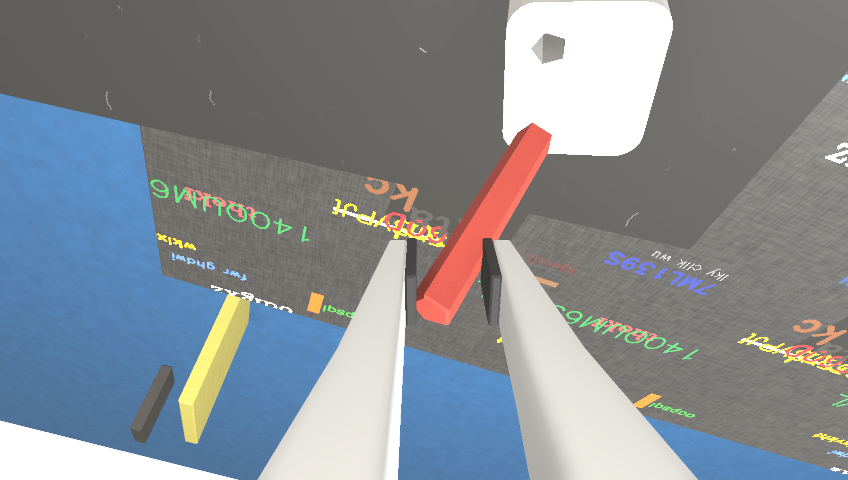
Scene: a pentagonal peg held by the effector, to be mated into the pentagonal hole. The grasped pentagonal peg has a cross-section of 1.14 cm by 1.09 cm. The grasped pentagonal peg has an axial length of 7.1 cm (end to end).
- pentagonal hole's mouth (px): (549, 48)
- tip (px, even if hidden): (536, 137)
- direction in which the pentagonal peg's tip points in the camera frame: [0.47, -0.70, 0.53]
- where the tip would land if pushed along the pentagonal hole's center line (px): (538, 72)
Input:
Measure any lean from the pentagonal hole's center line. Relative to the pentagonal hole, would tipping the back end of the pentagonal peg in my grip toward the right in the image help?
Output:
Yes
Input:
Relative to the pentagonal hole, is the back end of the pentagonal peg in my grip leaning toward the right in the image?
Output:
No
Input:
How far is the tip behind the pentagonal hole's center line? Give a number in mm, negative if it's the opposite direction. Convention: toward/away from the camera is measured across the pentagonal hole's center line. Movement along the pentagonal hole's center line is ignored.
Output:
9.2
